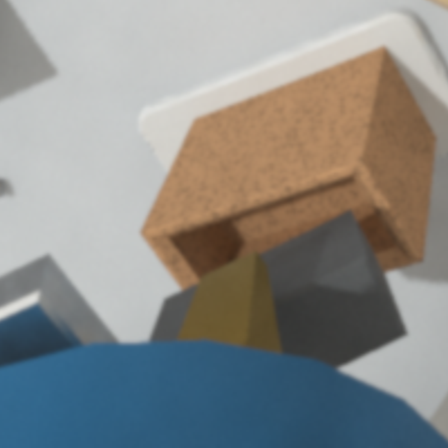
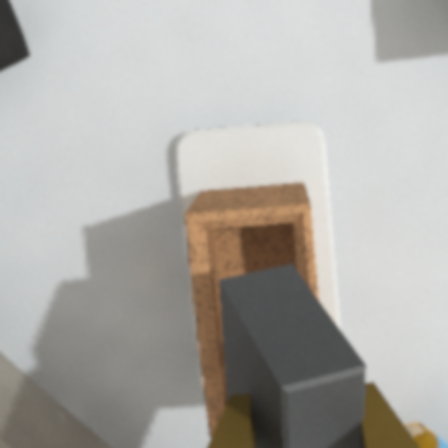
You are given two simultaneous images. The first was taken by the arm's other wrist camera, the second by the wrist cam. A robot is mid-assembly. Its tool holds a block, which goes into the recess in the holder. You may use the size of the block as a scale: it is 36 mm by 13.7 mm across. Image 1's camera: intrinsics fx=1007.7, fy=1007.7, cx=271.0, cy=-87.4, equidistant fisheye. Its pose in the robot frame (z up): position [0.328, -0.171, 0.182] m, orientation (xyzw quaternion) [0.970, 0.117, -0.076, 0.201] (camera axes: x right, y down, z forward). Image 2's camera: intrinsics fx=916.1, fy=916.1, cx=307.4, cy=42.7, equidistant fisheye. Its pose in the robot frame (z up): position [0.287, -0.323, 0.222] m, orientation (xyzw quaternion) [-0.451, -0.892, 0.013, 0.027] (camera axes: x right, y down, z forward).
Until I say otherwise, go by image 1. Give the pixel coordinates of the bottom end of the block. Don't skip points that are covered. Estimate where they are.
(275, 287)
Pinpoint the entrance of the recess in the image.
(277, 250)
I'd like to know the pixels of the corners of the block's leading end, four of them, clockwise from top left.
(170, 298), (348, 213), (379, 273), (203, 356)
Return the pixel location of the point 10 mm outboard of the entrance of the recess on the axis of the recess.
(266, 286)
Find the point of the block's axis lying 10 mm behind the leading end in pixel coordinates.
(274, 304)
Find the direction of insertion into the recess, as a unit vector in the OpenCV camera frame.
[0.20, -0.37, 0.91]
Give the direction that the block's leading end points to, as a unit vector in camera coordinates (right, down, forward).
[0.01, 0.08, 1.00]
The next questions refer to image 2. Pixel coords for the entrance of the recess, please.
(258, 325)
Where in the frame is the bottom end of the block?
(258, 349)
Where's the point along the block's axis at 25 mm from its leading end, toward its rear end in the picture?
(308, 433)
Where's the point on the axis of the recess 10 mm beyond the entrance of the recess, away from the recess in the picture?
(257, 338)
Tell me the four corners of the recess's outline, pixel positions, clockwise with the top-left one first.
(205, 230), (293, 223), (311, 413), (225, 420)
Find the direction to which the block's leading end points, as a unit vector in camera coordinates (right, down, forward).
[-0.37, -0.30, 0.88]
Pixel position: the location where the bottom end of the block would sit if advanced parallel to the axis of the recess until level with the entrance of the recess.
(259, 334)
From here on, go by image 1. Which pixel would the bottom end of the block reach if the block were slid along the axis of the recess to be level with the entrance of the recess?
(286, 248)
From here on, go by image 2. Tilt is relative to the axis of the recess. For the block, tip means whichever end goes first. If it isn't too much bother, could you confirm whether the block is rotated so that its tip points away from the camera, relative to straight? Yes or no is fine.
No
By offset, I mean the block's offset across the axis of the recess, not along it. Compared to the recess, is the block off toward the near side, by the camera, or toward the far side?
Toward the far side, 1.9 mm.
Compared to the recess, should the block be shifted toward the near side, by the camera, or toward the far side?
Toward the near side, 1.9 mm.
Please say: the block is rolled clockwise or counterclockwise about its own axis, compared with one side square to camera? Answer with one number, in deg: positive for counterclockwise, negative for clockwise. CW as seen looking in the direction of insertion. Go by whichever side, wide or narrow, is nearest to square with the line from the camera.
-21.1
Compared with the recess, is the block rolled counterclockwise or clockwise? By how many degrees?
0.0°
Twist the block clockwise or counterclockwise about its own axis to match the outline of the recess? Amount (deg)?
0.0°
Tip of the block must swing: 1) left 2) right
2
